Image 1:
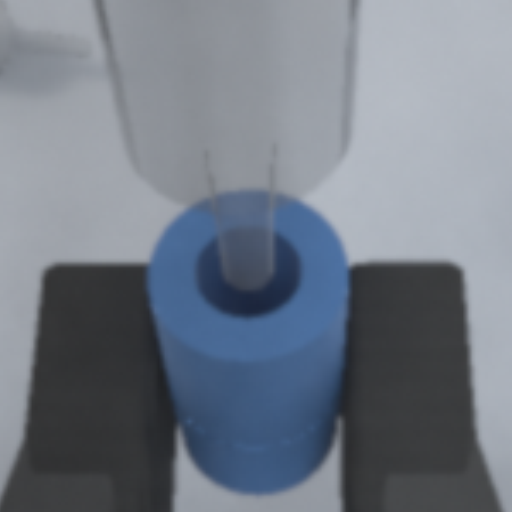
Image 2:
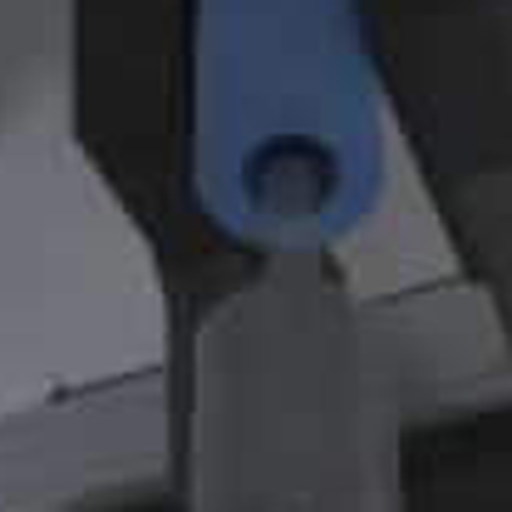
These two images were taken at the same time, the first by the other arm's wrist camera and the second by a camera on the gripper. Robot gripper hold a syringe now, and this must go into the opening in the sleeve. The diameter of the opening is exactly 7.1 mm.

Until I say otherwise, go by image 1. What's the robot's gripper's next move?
It's lined up and straight, so push it straight in.
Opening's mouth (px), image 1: [248, 271]
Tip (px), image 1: [248, 269]
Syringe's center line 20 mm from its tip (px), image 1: [233, 63]
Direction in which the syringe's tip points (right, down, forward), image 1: [0.01, 0.56, 0.83]
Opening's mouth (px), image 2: [290, 175]
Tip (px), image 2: [290, 177]
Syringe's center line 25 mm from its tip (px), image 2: [296, 465]
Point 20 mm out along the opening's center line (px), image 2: [295, 400]
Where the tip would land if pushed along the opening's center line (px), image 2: [290, 175]
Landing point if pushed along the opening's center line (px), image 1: [248, 271]
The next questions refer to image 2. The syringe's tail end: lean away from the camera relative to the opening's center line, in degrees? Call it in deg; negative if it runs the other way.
0
